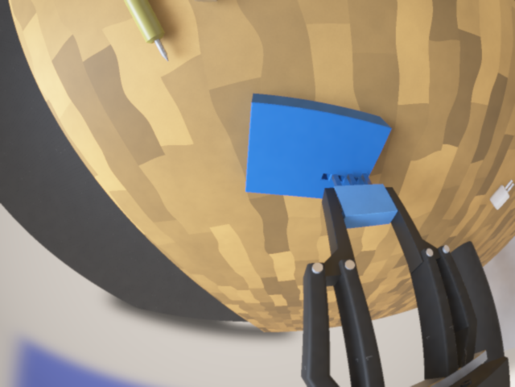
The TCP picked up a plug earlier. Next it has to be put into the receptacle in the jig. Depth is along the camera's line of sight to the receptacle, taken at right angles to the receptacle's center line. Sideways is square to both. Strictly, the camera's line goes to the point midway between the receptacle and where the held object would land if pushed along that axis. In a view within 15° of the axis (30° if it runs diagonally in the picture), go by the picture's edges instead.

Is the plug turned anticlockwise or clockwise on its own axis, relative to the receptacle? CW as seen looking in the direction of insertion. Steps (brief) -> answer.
Across its leading end, its midline runs from (332, 176) to (365, 175)
Matched to the receptacle, that would run from (332, 174) to (364, 177)
So it's rolled about 9° anticlockwise
Final answer: Anticlockwise
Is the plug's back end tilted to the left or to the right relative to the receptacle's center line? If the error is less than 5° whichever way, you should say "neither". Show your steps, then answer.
Leading end at (349, 175)
30 mm back along its center line: (364, 207)
If it were straight, that would be at (362, 207)
The difference has a component of 1.8 px to the right
At about 1.54 px/mm, that's 1.8 / 1.54 = 1.2 mm
Its back end leans asin(1.2 / 30) = 2° that way, so its leading end points to the left
Final answer: neither
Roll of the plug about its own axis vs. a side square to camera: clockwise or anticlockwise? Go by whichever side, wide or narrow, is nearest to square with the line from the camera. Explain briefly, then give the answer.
Across its leading end, its midline runs from (332, 176) to (365, 175)
Square to the camera, that would run from (333, 184) to (365, 167)
So it's rolled about 34° clockwise
Final answer: Clockwise
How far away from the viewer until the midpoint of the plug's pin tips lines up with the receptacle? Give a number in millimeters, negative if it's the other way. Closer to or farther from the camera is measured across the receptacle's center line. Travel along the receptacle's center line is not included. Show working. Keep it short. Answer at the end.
Leading end at (349, 175), receptacle at (340, 179)
Gap along the axis ≈ 1.9 mm
Pushed straight in, it lands at (348, 174)
Its miss has a component of 1.6 px toward the viewer
Scale that way ≈ 0.97 px/mm
Offset = 1.6 / 0.97 = 1.6 mm
Final answer: 1.6
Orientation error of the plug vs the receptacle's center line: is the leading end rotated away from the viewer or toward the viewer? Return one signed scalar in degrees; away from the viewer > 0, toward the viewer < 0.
-2
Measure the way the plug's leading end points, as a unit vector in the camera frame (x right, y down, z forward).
[0.01, -0.72, 0.69]
